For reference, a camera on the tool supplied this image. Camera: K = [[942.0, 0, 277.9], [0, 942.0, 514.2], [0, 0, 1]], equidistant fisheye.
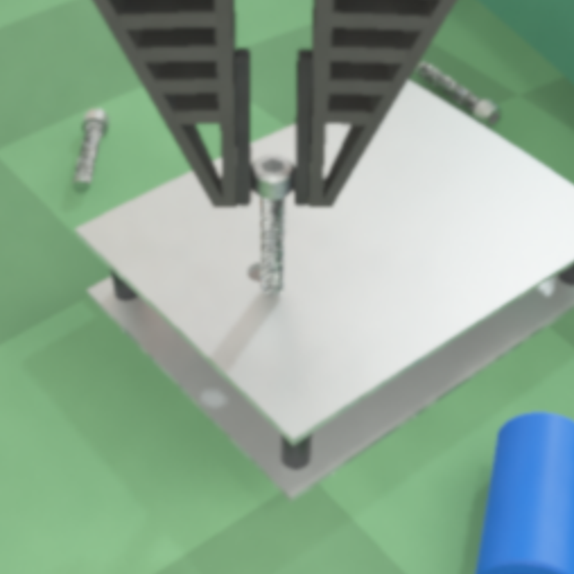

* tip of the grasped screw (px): (272, 288)
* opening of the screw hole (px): (261, 272)
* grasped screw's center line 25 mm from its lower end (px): (272, 169)
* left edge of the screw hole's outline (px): (246, 272)
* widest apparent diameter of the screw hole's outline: 30 px
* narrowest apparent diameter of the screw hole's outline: 20 px
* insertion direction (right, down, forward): [-0.01, 0.53, 0.85]
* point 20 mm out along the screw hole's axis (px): (261, 177)
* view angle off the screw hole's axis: 47°
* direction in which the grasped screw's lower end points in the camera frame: [-0.01, 0.50, 0.87]
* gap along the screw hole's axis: 0.001 m
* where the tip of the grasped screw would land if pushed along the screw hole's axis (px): (272, 293)
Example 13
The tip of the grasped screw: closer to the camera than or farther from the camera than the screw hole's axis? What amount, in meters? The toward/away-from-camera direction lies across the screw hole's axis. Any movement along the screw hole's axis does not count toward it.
closer, 0.005 m
